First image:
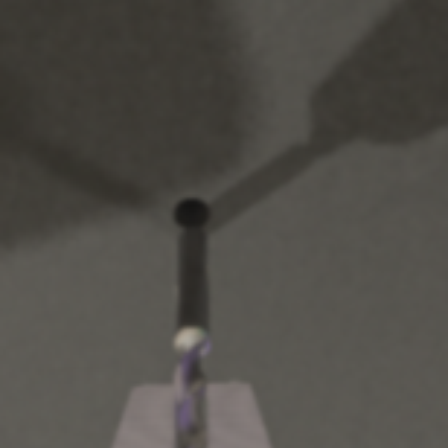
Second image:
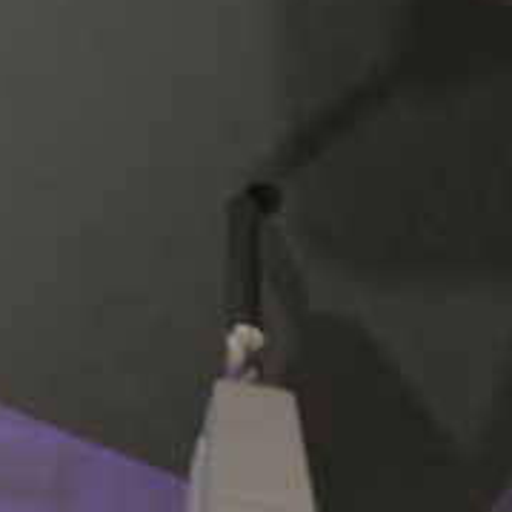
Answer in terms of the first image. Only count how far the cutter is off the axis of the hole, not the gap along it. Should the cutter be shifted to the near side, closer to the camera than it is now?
Yes
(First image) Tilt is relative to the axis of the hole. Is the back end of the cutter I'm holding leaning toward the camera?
Yes.
